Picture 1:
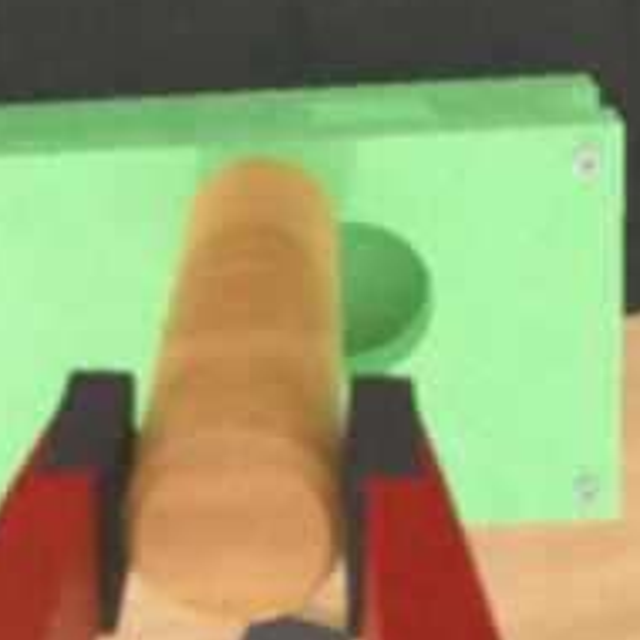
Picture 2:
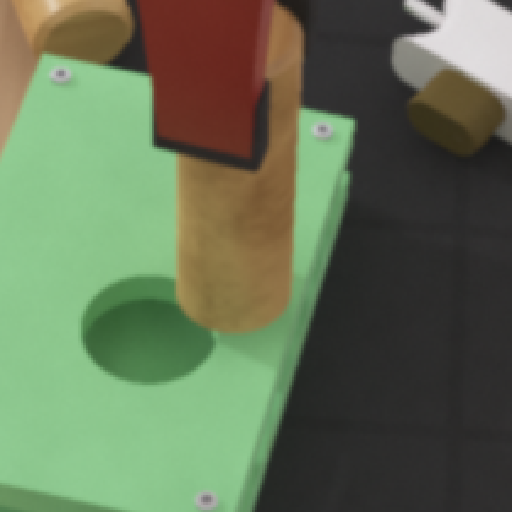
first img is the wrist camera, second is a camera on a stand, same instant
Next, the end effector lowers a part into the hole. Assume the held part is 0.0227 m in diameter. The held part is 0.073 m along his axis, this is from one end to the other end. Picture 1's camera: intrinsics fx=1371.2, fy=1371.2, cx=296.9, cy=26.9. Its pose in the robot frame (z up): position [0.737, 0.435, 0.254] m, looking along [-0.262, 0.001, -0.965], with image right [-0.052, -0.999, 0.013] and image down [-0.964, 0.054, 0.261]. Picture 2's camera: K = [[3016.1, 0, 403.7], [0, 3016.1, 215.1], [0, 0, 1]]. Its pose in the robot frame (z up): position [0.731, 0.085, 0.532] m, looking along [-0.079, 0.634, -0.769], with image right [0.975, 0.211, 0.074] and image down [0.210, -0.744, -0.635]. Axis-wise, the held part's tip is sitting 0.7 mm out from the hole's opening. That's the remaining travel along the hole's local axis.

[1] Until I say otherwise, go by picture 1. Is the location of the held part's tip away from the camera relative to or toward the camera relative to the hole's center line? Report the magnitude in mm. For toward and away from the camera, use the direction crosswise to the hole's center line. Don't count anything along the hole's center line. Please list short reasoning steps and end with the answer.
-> Picture 1: tip at (262, 224), hole at (346, 302)
Picture 2: tip at (233, 294), hole at (149, 328)
Let g be the gap along the axis, d the offset away from picture 1's camera, and s the offset to the right in picture 1
s ≈ -12.3 mm
In picture 1 it looks -12.6 mm out along the axis: 0.45 g + 0.89 d + 0.06 s = -12.6
In picture 2 it looks 7.0 mm out along the axis: 0.61 g + 0.21 d - 0.77 s = 7.0
Solving: g = 0.7 mm, d = -13.7 mm
Answer: Toward, 13.7 mm

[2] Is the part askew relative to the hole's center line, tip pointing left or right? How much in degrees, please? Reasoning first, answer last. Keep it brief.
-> Tip at (262, 224)
50 mm back along its center line: (245, 409)
If it were straight, that would be at (257, 399)
The difference has a component of 12.7 px left
At about 8.71 px/mm, that's 12.7 / 8.71 = 1.5 mm
Its back end leans asin(1.5 / 50) = 2° that way, so its tip points right
Answer: Right, 2 degrees

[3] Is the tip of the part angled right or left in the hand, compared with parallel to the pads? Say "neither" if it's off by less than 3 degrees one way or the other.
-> neither

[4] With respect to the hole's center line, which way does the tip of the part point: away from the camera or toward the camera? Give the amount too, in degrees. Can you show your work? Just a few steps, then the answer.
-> If it were straight, the part would be seen about 23° from end-on
It's seen about 25° from end-on
Its back end leans 25 - 23 = 2° away from the camera, so its tip points toward the camera
Answer: Toward, 2 degrees
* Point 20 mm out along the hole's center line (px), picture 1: (353, 367)
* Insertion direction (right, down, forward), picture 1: [-0.01, -0.26, 0.97]
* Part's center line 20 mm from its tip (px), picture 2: (235, 227)
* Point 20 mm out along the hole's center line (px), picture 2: (150, 265)
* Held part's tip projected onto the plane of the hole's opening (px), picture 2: (233, 296)
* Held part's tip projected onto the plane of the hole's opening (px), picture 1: (262, 222)

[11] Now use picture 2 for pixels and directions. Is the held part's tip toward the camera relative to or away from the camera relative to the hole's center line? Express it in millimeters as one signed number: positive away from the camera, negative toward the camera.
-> +8.6

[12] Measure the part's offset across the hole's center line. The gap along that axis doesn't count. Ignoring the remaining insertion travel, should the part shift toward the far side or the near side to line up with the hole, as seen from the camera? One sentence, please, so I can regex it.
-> It should shift toward the near side.
